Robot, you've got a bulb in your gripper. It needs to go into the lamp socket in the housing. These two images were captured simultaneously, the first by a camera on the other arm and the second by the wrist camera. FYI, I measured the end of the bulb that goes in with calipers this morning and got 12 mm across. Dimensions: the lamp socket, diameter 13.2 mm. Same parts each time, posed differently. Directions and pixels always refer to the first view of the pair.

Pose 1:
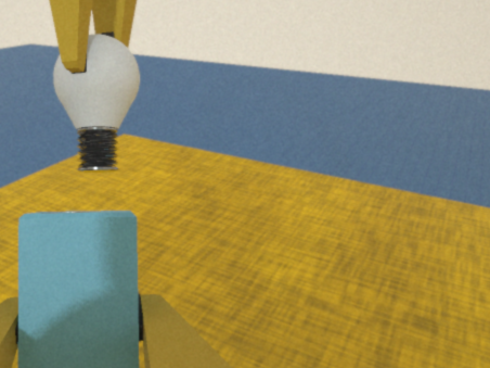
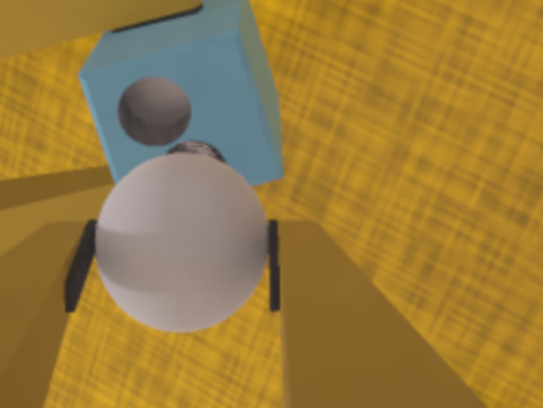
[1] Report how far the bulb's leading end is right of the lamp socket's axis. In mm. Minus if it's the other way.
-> +9
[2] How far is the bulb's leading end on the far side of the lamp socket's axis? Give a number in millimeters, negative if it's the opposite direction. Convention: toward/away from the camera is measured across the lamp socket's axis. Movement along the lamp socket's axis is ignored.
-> +5
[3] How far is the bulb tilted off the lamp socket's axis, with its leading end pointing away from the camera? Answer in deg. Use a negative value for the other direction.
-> 0
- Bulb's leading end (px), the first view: (98, 171)

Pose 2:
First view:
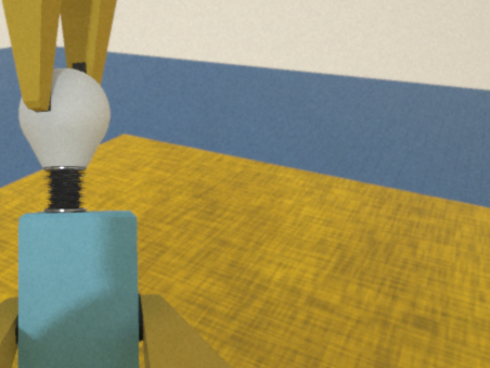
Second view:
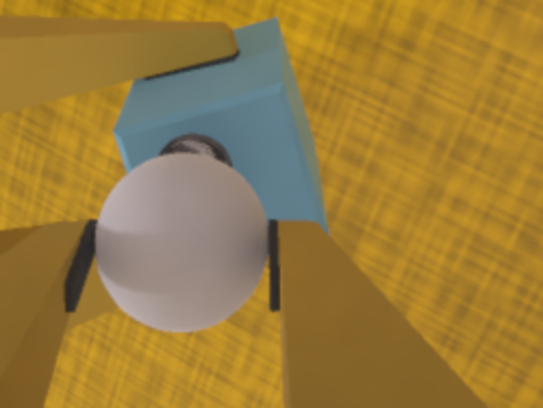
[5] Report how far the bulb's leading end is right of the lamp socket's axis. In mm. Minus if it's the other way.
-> 0
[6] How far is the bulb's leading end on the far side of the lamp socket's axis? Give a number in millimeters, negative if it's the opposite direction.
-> 0
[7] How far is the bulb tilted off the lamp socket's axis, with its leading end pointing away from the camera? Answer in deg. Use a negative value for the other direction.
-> 0
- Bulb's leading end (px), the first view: (65, 211)

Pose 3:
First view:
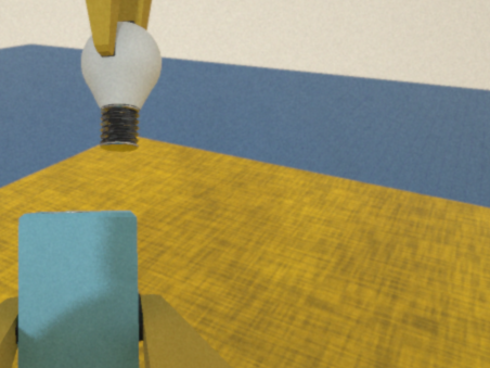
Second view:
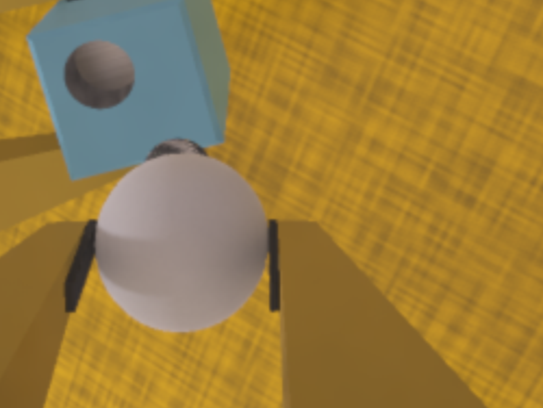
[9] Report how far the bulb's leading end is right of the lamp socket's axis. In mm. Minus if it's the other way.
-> +15
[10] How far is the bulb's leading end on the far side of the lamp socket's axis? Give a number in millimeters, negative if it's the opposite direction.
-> +12
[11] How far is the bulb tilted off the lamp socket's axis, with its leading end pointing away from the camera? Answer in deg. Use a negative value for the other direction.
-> -5
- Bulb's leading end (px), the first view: (119, 148)

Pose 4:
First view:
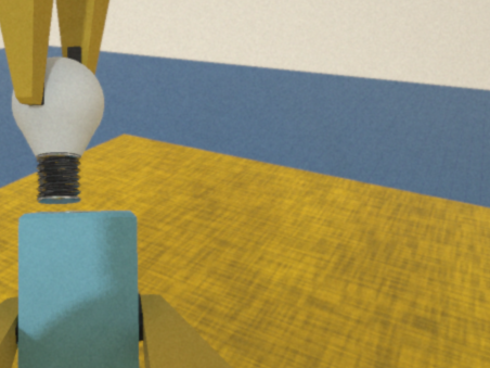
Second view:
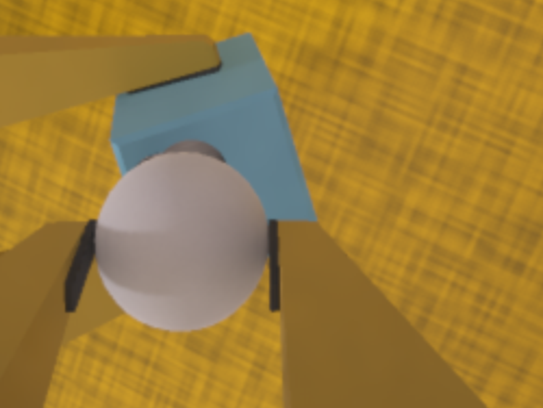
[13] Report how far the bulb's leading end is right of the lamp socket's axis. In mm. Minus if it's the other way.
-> -2
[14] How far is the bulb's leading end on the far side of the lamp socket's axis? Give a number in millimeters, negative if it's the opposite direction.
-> -5
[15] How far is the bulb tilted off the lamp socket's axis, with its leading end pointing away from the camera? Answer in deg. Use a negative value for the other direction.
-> -7
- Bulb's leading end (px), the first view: (58, 201)
